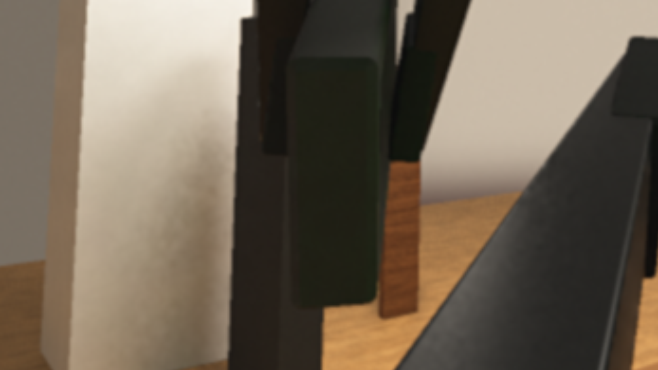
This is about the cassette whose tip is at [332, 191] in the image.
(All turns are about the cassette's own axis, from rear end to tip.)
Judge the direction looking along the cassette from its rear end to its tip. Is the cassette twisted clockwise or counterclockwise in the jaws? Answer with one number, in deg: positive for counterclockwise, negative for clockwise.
-7.5
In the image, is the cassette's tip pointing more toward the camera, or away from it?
toward
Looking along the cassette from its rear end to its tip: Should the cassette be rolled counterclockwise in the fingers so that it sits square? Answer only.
yes
